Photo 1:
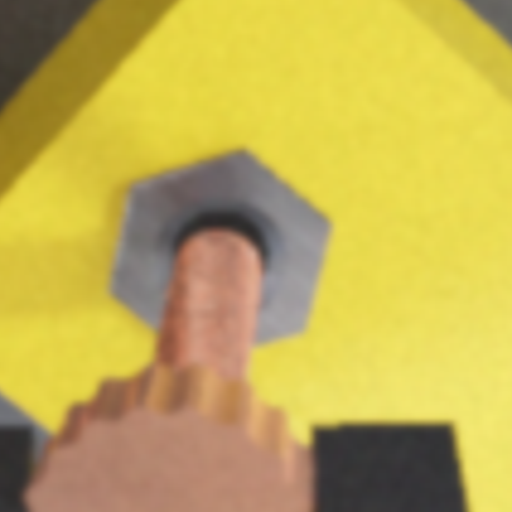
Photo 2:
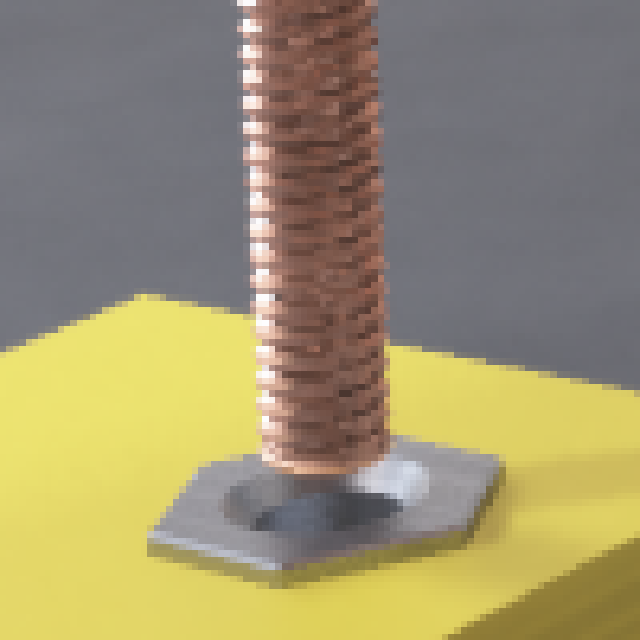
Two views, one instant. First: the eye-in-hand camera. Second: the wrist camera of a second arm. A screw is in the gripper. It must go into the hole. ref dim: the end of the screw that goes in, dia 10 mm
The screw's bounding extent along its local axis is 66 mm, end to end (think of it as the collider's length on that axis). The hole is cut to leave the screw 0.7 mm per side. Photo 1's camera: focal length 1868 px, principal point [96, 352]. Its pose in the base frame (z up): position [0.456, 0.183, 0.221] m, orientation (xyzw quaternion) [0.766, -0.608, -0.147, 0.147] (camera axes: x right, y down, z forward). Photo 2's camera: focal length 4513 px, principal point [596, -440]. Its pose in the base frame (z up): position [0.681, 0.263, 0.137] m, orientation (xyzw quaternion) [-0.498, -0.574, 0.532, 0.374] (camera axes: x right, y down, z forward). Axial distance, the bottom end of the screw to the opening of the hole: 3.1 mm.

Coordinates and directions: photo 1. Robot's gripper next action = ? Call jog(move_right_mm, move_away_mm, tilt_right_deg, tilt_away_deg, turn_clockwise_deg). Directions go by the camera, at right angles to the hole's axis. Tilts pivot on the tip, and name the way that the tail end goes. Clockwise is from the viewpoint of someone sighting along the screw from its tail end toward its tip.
jog(0.3, 0.1, 4, 2, 0)
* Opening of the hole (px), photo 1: [220, 261]
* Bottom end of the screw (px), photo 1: [217, 271]
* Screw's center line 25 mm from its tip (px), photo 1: [202, 353]
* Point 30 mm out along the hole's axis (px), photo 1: [224, 370]
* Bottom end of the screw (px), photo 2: [326, 453]
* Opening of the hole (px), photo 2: [326, 493]
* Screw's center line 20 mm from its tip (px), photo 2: [315, 190]
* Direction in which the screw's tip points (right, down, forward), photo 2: [0.03, 0.98, 0.19]
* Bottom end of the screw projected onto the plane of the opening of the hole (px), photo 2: [331, 493]
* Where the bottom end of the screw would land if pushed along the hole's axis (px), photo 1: [217, 261]
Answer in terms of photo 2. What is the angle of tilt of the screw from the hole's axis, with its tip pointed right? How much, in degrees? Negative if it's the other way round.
-4.0
